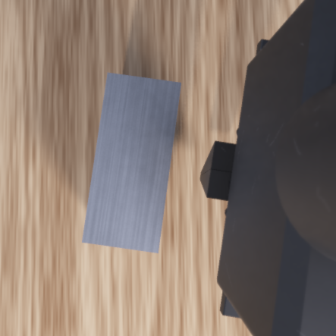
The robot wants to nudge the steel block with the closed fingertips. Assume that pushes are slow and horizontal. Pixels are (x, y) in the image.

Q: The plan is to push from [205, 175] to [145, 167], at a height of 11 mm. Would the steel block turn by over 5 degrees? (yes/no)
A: no
